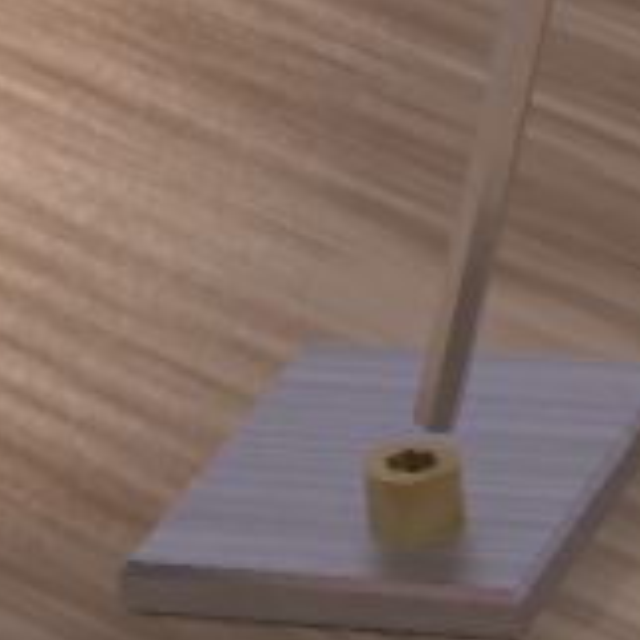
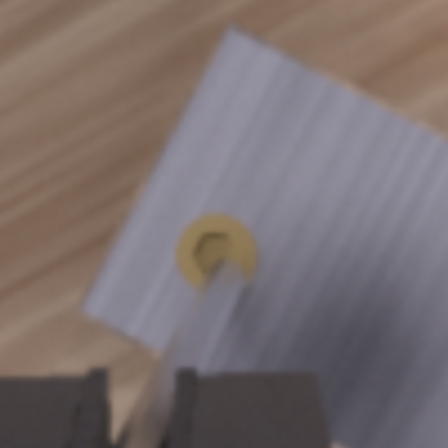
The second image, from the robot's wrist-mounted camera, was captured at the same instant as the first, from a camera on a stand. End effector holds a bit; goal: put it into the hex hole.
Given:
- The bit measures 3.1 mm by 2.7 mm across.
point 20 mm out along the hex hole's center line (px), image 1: (388, 182)
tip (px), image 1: (434, 425)
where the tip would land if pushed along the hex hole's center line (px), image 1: (436, 451)

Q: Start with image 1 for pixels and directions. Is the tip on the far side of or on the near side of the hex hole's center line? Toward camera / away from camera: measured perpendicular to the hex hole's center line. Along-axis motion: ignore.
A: far side

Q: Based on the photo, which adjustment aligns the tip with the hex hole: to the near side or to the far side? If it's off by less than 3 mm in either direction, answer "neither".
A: neither
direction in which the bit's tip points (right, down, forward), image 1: [-0.21, 0.88, 0.43]
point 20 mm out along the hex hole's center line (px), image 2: (194, 237)
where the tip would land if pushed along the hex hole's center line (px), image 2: (228, 276)

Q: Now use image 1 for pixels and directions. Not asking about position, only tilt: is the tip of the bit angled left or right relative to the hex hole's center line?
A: left

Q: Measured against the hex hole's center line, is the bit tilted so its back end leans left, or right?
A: right

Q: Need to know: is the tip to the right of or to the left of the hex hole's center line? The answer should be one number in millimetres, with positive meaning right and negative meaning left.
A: 1.7

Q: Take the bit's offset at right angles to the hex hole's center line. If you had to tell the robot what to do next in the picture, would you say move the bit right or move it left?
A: I'd say move it left.
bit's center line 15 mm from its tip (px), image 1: (480, 220)
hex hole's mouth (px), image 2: (215, 253)
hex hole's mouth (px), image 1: (411, 461)
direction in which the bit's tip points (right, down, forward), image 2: [0.11, -0.21, 0.97]
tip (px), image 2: (226, 275)
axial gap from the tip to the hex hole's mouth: 1.9 mm
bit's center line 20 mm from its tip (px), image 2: (194, 340)

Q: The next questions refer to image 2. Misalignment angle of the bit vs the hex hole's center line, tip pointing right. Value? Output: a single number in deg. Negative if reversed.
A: 3

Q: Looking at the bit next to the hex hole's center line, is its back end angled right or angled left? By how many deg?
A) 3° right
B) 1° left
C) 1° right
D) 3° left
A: D

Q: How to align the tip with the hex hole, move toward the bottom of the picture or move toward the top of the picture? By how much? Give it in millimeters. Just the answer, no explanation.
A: 1.8 mm up
